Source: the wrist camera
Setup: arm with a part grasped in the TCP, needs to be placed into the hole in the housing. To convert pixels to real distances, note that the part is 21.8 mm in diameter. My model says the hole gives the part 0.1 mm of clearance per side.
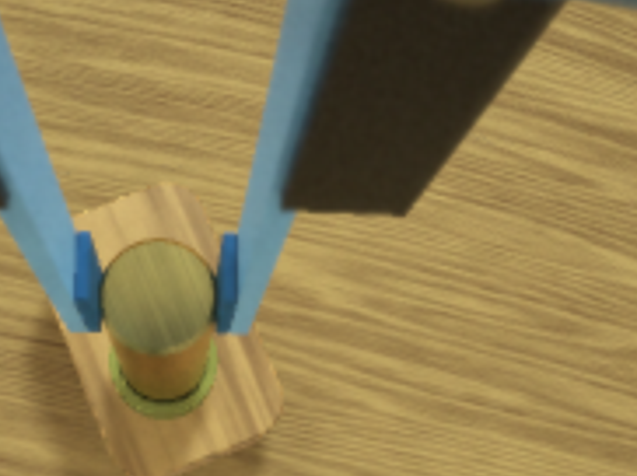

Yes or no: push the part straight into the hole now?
Yes. It's lined up and straight, so push it straight in.
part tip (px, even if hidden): (163, 357)
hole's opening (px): (163, 360)
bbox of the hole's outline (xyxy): [120, 318, 206, 402]
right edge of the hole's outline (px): (206, 360)
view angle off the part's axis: 10°
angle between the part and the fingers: 0°

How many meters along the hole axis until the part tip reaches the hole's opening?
Can't tell exactly when looking along the axis: about 0.000 to 0.019 m. A side view would settle it.
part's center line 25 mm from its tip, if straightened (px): (161, 338)
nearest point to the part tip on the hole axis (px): (163, 357)
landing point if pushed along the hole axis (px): (163, 360)
